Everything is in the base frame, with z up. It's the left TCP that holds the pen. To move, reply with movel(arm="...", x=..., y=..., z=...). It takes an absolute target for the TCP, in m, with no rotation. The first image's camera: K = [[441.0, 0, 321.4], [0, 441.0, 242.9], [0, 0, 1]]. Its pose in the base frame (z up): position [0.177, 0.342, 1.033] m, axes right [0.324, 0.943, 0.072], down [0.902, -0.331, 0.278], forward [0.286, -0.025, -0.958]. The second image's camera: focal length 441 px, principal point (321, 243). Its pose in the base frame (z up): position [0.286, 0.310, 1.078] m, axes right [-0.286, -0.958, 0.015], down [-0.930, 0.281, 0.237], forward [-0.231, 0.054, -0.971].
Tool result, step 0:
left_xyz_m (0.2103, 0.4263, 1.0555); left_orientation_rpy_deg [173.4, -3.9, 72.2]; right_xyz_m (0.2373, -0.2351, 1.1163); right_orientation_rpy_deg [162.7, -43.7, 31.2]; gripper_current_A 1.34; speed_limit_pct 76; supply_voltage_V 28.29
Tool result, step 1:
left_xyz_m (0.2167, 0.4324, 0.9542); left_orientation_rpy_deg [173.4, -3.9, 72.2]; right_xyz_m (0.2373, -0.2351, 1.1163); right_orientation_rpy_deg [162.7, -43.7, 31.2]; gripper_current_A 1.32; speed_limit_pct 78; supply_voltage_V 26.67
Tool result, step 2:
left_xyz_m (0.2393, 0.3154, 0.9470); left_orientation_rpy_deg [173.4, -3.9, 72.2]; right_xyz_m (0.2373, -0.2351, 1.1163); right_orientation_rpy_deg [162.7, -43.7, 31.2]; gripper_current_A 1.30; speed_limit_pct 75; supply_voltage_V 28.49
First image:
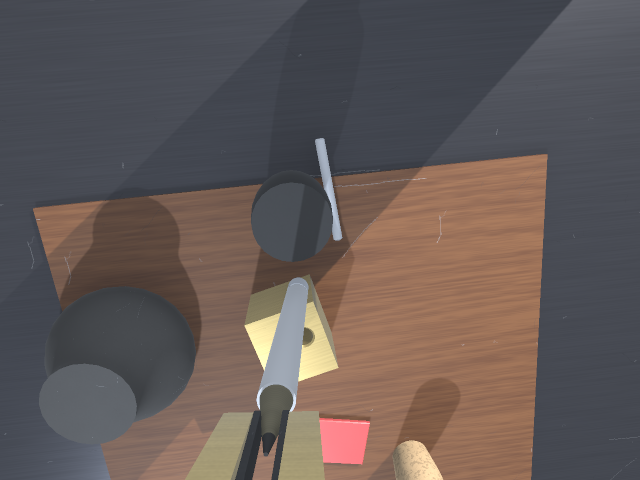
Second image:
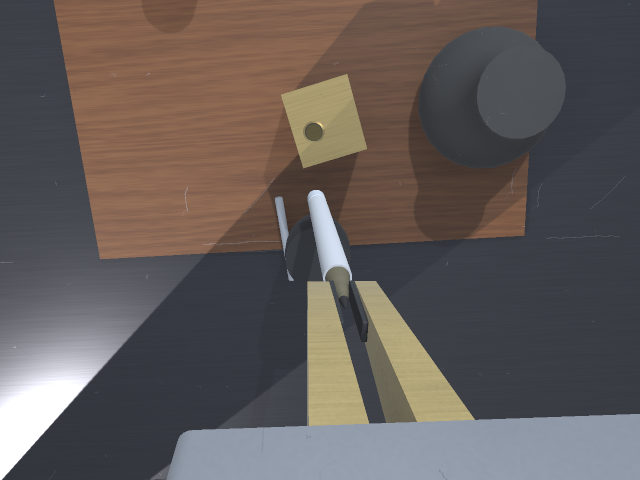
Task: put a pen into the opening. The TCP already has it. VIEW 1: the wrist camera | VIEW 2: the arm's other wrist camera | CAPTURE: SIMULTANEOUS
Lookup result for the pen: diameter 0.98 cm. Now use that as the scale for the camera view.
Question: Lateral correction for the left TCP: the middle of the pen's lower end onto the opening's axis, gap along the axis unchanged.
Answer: movel(arm="left", x=0.2740, y=0.3062, z=0.9470)
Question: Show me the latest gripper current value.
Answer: 1.30 A
